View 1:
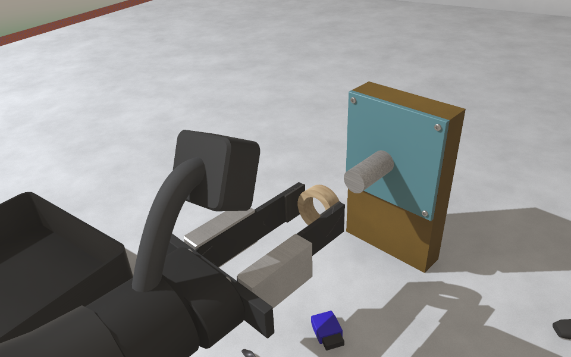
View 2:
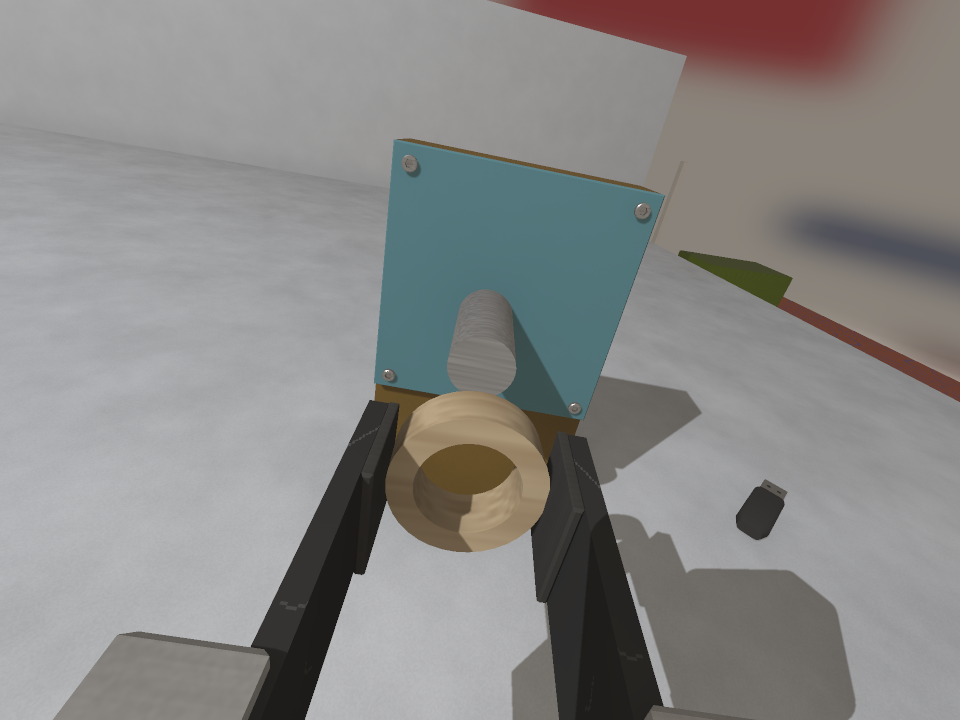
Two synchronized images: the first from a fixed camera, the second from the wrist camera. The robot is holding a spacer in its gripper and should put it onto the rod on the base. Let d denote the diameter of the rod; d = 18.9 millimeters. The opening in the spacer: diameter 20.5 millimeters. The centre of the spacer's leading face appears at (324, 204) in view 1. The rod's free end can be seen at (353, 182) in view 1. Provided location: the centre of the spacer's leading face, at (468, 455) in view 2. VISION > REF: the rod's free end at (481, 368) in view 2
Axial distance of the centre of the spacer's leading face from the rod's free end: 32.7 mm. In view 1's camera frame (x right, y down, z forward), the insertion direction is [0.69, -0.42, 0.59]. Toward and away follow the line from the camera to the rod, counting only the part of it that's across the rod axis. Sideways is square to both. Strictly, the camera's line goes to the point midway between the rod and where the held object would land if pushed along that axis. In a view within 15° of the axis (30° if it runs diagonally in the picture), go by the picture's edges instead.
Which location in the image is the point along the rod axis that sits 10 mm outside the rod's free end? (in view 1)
(345, 187)
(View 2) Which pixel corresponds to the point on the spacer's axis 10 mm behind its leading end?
(468, 487)
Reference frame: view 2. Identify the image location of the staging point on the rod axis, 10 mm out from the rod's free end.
(480, 387)
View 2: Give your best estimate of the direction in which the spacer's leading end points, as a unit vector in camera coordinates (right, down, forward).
[-0.03, -0.39, 0.92]
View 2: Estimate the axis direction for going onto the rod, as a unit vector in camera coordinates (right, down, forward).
[0.04, -0.46, 0.89]
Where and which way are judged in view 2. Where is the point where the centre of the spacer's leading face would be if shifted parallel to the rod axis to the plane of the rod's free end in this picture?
(475, 377)
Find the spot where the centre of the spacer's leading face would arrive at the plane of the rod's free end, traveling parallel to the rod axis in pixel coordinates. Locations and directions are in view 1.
(352, 184)
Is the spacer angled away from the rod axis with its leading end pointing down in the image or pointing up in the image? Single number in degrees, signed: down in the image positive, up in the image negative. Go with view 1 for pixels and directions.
2
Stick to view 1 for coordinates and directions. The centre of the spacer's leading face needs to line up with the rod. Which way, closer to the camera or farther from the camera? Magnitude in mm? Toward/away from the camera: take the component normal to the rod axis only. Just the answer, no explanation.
3.1 mm closer
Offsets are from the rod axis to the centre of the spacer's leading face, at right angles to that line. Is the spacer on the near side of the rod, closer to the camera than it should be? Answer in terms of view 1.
No
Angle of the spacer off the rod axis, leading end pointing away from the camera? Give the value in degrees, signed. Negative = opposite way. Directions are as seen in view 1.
6
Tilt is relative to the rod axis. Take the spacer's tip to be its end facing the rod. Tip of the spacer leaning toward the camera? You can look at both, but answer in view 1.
No
